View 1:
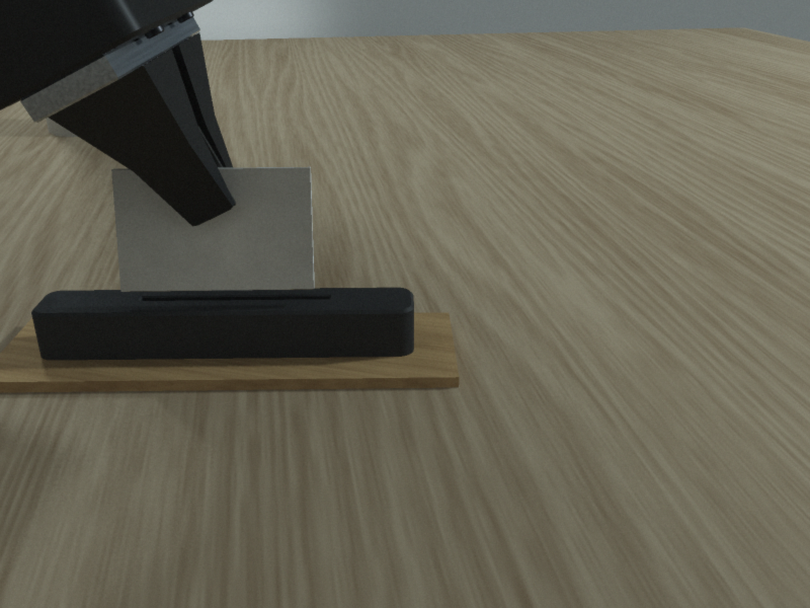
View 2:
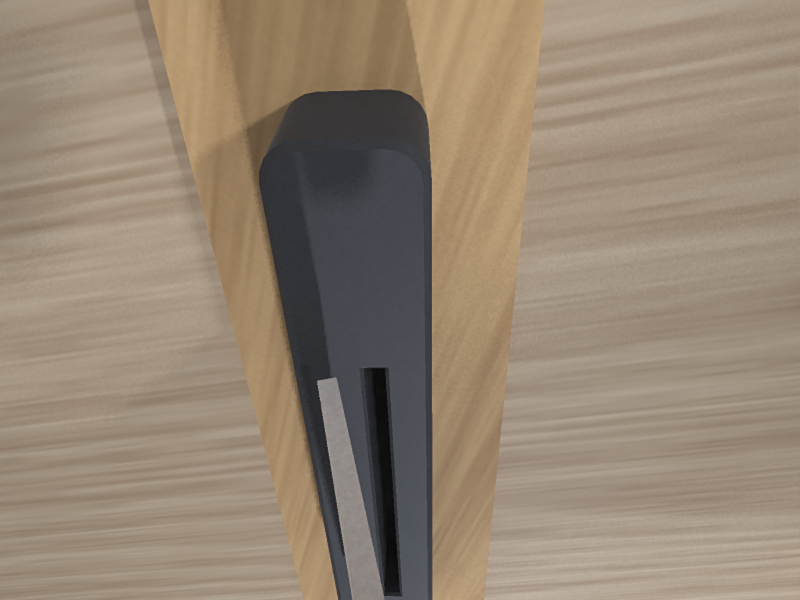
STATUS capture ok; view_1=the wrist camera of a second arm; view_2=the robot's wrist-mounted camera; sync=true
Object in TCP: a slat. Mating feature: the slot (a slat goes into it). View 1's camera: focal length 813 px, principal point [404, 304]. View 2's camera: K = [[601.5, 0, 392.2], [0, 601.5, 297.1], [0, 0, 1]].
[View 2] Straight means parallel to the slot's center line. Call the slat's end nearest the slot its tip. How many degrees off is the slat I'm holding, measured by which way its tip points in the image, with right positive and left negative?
-14°

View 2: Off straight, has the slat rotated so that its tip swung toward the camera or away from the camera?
Away from the camera

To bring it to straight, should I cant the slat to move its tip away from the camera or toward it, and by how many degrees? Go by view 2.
Tip toward the camera, 2°

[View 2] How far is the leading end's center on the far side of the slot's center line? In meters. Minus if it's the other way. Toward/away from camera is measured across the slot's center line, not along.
-0.0031

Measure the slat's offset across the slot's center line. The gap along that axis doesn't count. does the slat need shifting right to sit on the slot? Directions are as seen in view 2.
yes

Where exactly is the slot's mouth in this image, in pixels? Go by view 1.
[235, 297]

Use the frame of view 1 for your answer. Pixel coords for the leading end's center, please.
[218, 289]

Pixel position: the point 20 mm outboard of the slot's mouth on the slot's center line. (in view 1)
[229, 235]

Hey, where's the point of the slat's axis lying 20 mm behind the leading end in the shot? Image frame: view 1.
[214, 222]

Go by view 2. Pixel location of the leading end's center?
[347, 517]

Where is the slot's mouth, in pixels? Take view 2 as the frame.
[384, 503]

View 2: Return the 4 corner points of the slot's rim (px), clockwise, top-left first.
[363, 370], [385, 370], [399, 595], [384, 594]

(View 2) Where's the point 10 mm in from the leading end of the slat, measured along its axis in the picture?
[359, 581]

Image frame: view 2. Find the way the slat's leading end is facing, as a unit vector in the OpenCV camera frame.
[-0.22, -0.58, 0.79]

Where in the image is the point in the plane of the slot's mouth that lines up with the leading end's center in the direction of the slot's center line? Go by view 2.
[349, 488]

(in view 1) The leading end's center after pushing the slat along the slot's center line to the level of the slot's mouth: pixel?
[220, 304]
